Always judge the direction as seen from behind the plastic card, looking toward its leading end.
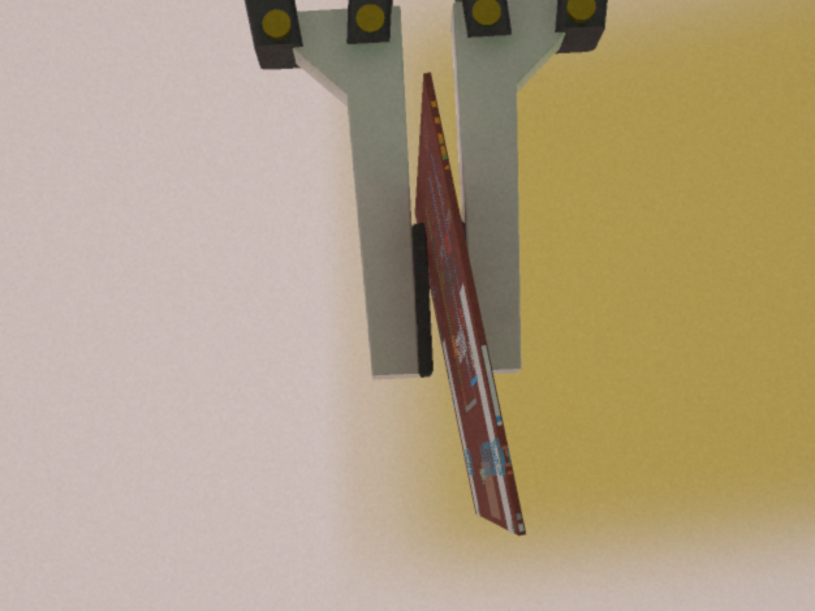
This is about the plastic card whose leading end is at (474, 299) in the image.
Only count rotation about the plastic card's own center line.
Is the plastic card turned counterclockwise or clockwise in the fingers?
clockwise
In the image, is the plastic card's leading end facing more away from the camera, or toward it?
toward
